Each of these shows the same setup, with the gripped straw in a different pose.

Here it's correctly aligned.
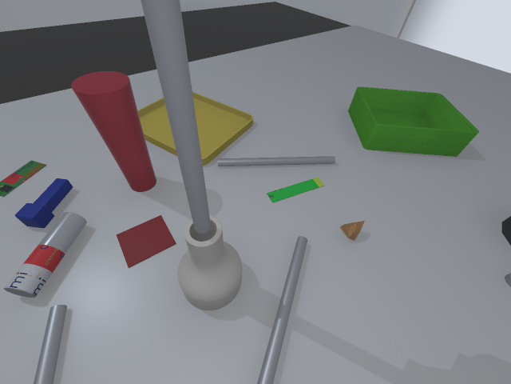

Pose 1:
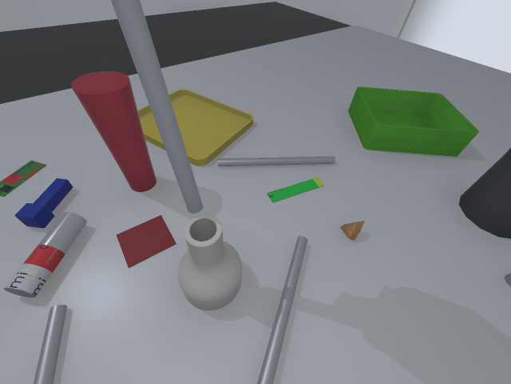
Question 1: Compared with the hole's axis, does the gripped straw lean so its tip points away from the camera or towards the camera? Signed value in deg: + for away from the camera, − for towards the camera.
-12
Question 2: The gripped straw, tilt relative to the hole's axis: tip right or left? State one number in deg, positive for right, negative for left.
5
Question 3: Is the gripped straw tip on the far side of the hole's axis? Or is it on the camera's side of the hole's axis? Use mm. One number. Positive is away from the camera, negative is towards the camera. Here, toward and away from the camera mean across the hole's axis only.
16
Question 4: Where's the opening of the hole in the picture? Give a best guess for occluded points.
(203, 229)
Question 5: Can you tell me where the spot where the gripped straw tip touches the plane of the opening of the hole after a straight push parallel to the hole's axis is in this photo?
(195, 210)
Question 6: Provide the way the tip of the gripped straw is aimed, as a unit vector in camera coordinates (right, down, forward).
[0.09, 0.77, 0.63]

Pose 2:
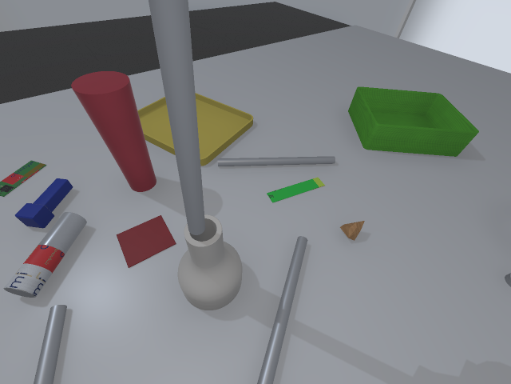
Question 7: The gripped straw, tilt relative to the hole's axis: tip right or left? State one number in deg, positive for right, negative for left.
-3
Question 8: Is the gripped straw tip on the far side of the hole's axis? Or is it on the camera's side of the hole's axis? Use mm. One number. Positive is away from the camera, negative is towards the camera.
-1
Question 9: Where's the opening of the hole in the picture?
(203, 229)
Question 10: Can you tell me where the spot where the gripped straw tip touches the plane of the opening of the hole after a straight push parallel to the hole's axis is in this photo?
(198, 232)
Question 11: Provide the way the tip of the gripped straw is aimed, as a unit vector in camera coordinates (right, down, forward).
[-0.11, 0.66, 0.74]

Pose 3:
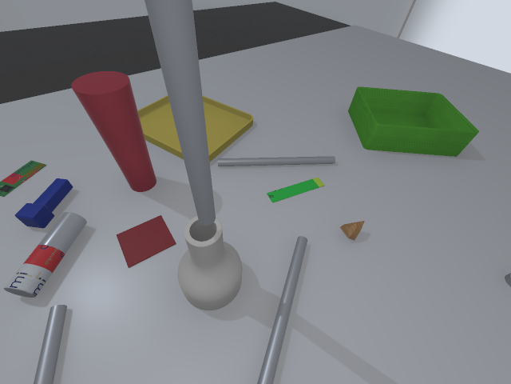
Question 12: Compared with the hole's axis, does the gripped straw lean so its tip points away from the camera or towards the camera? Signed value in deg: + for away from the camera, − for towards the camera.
8
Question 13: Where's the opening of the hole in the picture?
(203, 229)
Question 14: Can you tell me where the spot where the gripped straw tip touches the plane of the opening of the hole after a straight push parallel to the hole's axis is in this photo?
(208, 229)
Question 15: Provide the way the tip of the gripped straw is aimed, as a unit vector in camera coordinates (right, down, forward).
[-0.09, 0.54, 0.83]
